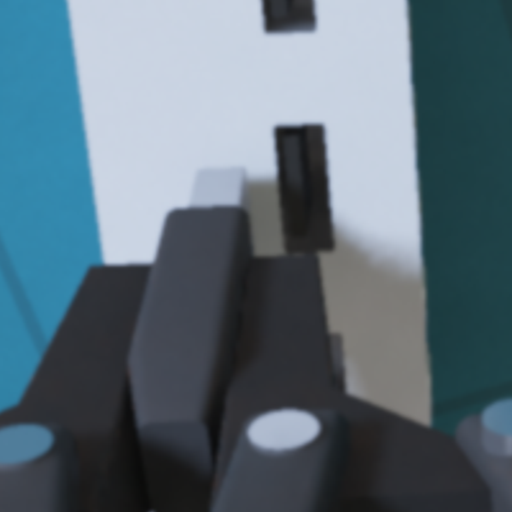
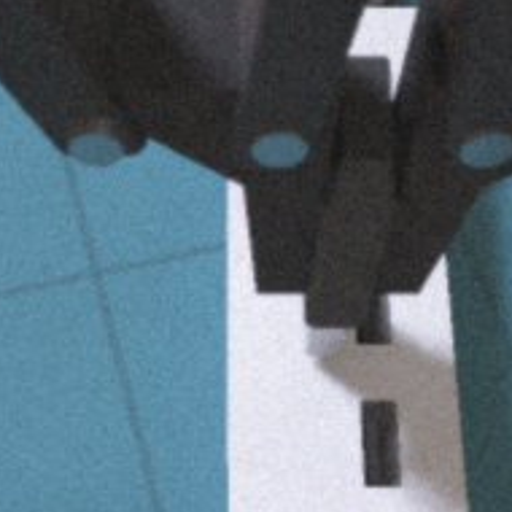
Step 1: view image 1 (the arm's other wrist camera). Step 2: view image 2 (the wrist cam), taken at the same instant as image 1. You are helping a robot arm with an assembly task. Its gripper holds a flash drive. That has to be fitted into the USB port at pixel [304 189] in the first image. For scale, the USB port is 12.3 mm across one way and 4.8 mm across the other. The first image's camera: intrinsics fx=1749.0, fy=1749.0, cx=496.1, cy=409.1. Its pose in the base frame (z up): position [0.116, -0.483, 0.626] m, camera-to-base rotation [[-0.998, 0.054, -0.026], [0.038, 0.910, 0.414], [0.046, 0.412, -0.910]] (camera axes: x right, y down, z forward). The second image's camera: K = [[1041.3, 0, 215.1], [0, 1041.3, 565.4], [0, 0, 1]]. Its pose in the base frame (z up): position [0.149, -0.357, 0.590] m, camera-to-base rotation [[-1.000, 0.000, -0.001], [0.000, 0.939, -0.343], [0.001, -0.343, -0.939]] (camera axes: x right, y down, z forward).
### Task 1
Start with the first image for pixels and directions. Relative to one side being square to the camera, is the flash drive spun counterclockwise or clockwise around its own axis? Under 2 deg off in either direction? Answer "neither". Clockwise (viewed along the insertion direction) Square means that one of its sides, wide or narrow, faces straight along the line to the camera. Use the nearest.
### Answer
counterclockwise
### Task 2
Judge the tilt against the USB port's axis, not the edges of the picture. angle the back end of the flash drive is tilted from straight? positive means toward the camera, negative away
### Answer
-7°
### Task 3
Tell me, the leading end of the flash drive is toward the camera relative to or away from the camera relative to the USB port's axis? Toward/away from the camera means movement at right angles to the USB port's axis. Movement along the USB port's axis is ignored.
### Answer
away
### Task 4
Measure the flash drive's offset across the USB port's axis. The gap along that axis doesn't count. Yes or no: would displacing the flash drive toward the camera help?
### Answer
Yes
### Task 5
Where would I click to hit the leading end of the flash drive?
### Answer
[228, 227]
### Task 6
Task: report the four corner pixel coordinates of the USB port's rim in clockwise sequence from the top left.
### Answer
[271, 124], [325, 122], [335, 251], [284, 254]
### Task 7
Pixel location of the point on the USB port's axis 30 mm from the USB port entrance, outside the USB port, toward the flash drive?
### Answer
[282, 307]
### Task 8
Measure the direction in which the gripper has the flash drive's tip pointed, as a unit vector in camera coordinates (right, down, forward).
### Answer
[-0.05, -0.53, 0.85]
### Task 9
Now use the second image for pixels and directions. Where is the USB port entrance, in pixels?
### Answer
[372, 305]
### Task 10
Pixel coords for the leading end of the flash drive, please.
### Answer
[321, 313]
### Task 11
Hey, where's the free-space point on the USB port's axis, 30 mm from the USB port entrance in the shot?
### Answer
[412, 140]
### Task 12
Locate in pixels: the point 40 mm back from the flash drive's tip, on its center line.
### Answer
[364, 117]
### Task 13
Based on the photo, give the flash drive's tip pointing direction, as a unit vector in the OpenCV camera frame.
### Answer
[0.00, 0.22, 0.98]
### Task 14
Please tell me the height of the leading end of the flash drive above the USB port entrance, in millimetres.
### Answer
2.0 mm
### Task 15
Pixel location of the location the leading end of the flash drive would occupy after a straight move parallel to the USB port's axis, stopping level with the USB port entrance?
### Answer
[320, 322]
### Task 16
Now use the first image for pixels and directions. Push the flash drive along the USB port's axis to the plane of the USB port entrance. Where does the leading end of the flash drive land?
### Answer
[230, 220]
